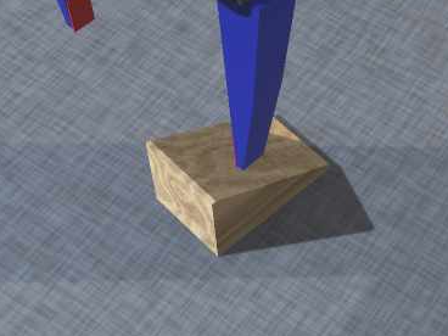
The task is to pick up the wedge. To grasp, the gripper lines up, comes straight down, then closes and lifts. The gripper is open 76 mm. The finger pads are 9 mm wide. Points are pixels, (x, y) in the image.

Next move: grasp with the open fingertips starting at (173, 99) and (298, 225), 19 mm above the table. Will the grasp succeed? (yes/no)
yes
